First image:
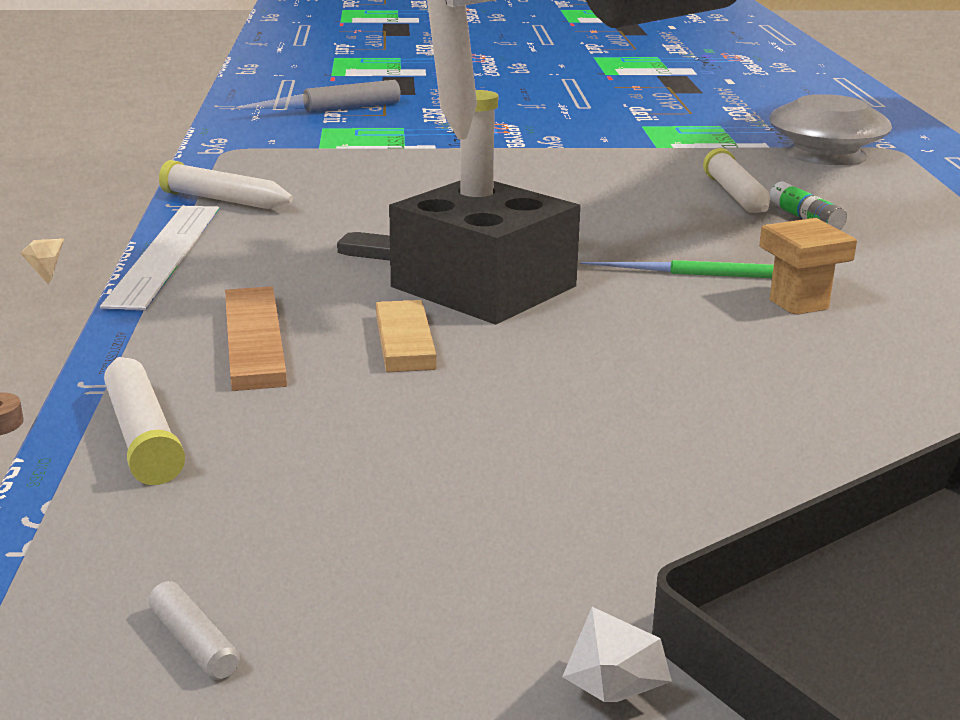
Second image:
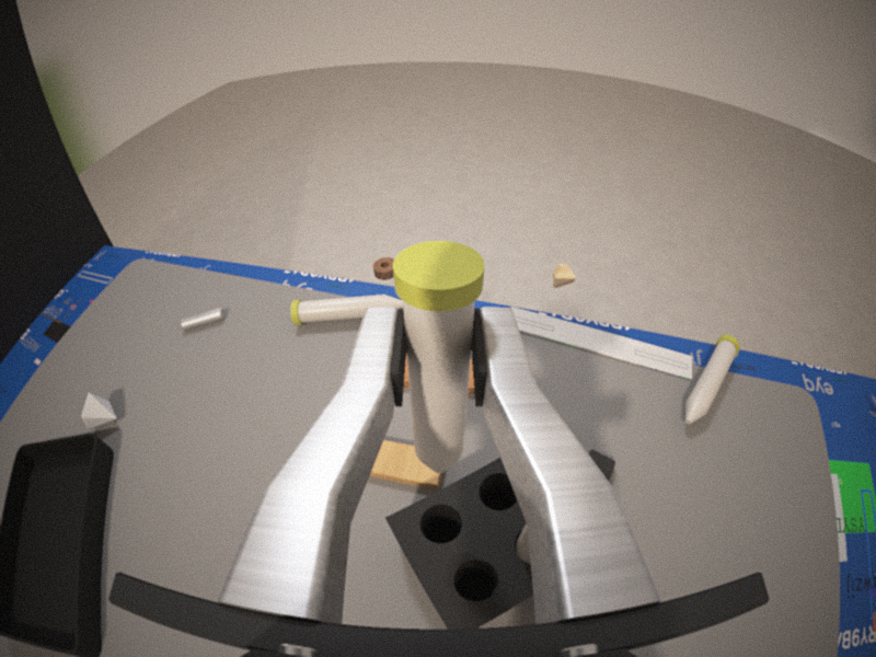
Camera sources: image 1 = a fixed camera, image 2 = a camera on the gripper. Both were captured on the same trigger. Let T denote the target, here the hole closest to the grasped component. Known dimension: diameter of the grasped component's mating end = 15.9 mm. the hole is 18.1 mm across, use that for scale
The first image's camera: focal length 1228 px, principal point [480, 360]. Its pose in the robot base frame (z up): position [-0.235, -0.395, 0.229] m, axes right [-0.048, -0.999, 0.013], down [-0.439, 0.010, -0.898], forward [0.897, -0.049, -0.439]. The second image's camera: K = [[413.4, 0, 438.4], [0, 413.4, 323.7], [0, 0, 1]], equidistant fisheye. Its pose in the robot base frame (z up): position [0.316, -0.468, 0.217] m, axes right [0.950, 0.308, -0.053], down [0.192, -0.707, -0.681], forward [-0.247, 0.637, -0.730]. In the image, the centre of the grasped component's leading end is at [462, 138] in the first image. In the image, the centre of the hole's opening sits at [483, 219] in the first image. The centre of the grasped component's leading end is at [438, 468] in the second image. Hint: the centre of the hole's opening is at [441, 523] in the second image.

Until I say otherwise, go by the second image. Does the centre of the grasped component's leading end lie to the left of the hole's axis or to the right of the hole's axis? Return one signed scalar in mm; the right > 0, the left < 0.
2.5
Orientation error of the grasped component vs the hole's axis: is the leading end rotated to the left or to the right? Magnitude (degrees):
Left, 4°
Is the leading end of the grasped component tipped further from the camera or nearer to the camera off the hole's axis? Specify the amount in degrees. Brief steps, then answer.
If it were straight, the grasped component would be seen about 23° from end-on
It's seen about 29° from end-on
Its back end leans 29 - 23 = 6° further from the camera, so its leading end points nearer to the camera
So: Nearer, 6°
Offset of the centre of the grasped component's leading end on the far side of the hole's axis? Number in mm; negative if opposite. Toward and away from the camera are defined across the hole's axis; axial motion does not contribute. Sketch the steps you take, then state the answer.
The second image: leading end at [438, 468], hole at [441, 523]
The first image: leading end at [462, 138], hole at [483, 219]
Let g be the gap along the axis, d the offset away from the second image's camera, and s the offset to the right in the second image
s ≈ 2.5 mm
In the second image it looks 19.6 mm out along the axis: 0.27 g + 0.96 d - 0.02 s = 19.6
In the first image it looks 35.2 mm out along the axis: 0.94 g - 0.16 d + 0.29 s = 35.2
Solving: g = 38.3 mm, d = 9.7 mm
So: 9.7
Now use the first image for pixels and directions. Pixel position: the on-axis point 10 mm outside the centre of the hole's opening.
[483, 198]
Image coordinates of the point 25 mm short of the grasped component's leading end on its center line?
[455, 81]
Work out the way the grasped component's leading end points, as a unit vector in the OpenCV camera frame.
[0.11, 0.90, 0.43]
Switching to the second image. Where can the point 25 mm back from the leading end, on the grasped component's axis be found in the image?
[438, 429]
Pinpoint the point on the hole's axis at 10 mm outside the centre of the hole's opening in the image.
[439, 517]
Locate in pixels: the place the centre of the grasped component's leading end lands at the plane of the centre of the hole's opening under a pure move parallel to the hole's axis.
[443, 502]
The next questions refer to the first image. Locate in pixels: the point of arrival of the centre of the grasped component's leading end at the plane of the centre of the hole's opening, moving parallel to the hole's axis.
[462, 221]
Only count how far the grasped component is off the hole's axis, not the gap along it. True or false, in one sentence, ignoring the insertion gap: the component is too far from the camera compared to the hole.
False, it is not too far from the camera.
